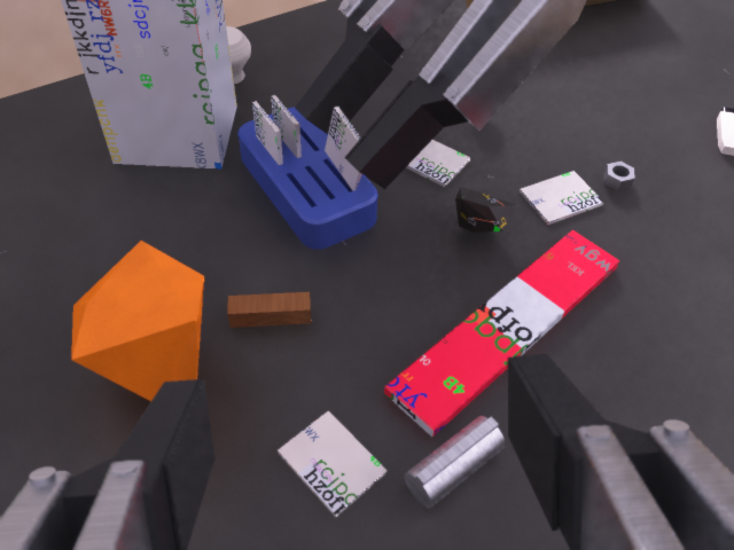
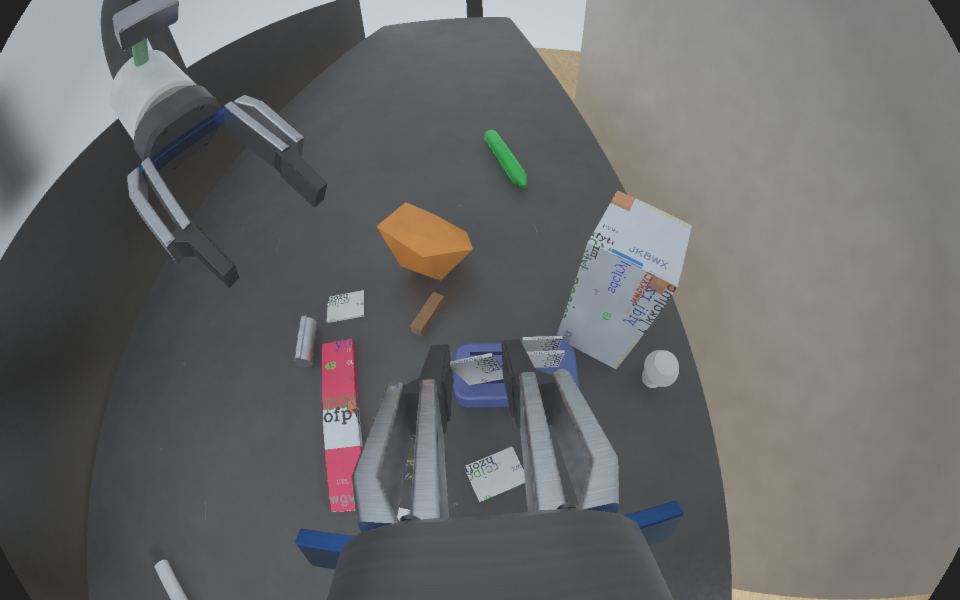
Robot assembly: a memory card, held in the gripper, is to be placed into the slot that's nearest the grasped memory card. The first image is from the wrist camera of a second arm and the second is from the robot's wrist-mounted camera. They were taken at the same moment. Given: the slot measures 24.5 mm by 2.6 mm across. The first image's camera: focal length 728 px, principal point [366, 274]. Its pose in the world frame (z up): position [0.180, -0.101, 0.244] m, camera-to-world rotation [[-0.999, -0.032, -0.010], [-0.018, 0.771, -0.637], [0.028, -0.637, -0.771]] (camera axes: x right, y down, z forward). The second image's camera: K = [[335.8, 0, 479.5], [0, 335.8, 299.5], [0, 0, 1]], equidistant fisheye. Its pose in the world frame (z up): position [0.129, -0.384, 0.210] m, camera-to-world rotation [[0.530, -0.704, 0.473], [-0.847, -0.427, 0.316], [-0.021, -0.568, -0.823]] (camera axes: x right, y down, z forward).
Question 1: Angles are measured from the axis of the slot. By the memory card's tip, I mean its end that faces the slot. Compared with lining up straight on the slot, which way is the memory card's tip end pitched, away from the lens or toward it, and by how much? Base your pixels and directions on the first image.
Away from the lens, 15°

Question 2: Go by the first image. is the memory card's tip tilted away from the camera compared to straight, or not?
yes

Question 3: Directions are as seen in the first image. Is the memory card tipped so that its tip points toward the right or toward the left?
Its tip points toward the left.

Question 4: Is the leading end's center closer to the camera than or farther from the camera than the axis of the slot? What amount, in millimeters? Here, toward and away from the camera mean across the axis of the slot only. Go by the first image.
Closer, 0.7 mm
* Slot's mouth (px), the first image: [338, 175]
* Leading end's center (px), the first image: [340, 170]
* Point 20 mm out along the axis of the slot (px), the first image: [338, 140]
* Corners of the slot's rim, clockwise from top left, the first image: [322, 160], [327, 158], [354, 190], [349, 192]
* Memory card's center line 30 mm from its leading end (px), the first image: [350, 131]
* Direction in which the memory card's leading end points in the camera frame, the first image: [-0.17, 0.41, 0.90]
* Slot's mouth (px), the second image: [489, 381]
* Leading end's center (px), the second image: [488, 380]
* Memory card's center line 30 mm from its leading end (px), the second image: [471, 360]
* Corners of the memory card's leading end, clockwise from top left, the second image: [469, 382], [507, 374], [507, 378], [469, 385]
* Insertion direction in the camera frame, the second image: [0.02, 0.57, 0.82]
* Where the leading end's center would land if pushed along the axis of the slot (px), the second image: [488, 382]
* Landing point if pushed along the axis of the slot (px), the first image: [340, 176]
